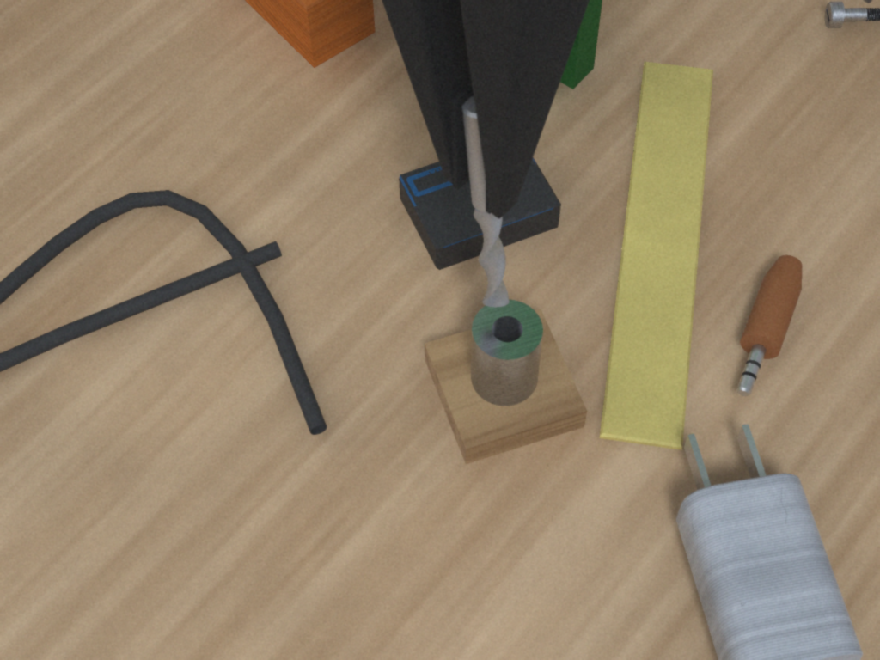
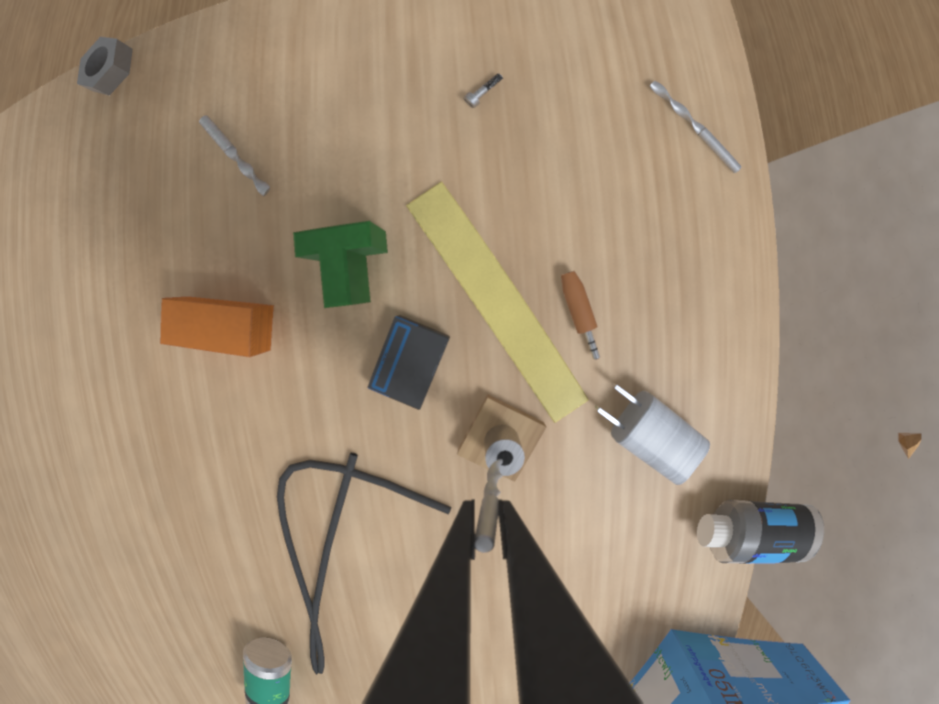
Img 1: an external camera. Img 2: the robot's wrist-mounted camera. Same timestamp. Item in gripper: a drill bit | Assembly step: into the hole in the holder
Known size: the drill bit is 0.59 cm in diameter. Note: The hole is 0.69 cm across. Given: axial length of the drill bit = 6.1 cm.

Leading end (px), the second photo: (496, 464)
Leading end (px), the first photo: (495, 302)
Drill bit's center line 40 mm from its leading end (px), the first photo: (484, 180)
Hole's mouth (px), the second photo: (505, 458)
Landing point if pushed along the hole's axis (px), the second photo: (495, 458)
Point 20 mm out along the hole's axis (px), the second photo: (508, 477)
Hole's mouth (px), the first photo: (507, 329)
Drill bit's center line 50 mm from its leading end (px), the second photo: (486, 526)
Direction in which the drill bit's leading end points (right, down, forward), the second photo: [0.11, -0.14, 0.98]
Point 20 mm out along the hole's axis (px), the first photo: (510, 279)
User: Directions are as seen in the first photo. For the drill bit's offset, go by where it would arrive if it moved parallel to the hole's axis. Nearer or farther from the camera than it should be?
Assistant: farther
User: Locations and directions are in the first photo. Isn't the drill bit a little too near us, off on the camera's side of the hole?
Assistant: No
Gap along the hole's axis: 6.9 mm
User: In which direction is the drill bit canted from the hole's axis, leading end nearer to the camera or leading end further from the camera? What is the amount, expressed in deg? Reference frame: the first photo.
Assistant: Nearer, 4°
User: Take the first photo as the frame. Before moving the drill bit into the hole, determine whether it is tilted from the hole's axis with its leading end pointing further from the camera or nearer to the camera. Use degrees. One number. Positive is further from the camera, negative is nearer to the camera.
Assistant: -4
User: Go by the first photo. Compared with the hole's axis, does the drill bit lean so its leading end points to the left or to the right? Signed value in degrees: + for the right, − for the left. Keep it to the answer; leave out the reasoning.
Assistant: +5
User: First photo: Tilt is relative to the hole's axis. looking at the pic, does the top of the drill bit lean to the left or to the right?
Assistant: left
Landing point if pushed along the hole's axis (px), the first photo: (494, 318)
